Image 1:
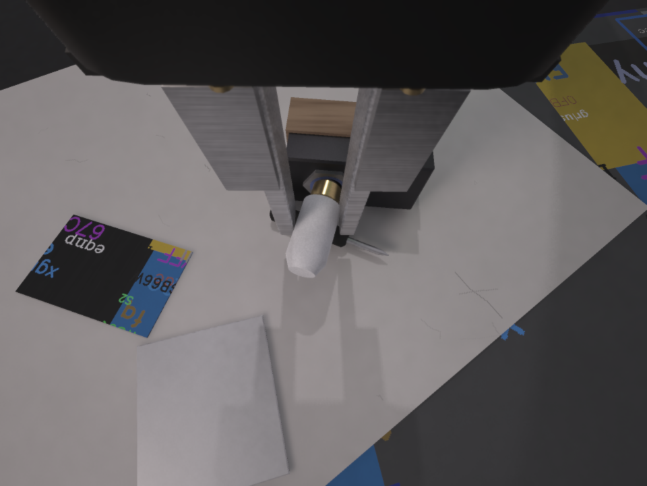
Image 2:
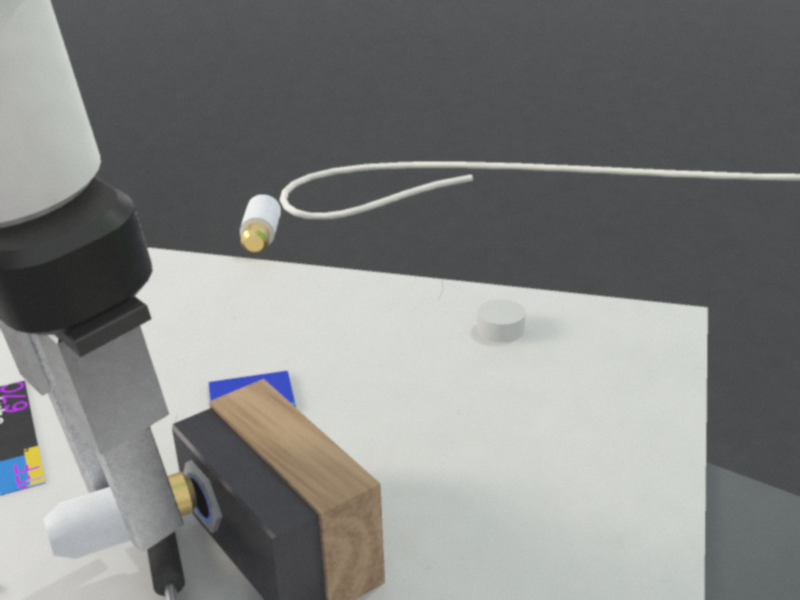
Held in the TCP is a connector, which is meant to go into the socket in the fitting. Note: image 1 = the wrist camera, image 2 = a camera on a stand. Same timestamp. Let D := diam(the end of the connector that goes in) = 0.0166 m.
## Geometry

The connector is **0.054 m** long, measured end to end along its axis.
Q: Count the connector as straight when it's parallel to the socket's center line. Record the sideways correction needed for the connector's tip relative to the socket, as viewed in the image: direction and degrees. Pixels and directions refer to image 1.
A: Left, 11°
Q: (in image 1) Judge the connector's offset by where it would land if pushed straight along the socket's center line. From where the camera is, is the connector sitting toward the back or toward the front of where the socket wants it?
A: front
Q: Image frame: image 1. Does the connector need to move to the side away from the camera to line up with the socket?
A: Yes
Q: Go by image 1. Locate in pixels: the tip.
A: [328, 185]
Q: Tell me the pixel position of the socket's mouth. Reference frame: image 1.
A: [327, 187]
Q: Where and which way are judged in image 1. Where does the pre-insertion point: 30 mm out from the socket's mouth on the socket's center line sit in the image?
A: [324, 233]
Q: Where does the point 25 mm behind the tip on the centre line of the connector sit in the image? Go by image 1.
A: [317, 223]
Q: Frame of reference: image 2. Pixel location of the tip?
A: [192, 490]
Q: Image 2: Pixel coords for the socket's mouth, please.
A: [198, 498]
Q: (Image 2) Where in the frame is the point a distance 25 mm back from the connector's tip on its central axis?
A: [127, 511]
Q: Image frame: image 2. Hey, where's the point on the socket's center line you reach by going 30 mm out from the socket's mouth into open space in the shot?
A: [126, 531]
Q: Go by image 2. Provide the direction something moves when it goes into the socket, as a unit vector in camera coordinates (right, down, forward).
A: [0.80, -0.32, 0.51]
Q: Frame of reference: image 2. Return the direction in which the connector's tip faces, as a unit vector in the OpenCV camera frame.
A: [0.90, -0.25, 0.37]
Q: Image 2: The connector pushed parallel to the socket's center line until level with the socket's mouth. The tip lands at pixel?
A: [197, 487]
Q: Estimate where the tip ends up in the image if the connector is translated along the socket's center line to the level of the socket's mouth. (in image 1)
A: [328, 182]
